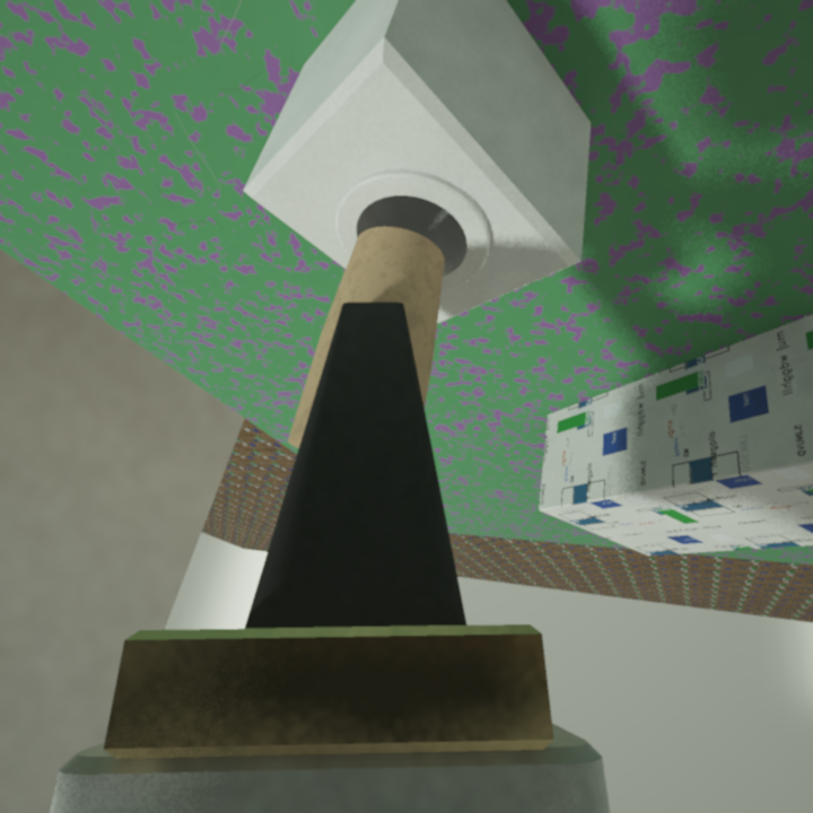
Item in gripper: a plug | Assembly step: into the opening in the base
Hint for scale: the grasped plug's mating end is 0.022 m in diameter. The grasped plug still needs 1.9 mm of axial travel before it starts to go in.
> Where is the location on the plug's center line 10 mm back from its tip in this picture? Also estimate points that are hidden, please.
[389, 298]

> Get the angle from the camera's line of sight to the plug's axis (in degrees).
60°

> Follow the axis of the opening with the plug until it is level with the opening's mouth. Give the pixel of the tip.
[402, 247]

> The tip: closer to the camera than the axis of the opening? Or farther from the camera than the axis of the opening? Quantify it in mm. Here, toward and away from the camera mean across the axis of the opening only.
farther, 2.4 mm

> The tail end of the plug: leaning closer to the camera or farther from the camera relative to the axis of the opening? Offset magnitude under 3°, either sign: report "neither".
farther

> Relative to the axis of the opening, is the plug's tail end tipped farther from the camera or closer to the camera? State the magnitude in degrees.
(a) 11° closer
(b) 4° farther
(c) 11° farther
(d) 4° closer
c

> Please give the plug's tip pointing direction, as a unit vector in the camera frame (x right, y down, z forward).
[0.21, -0.94, 0.25]

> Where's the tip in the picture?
[400, 254]

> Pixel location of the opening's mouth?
[411, 241]
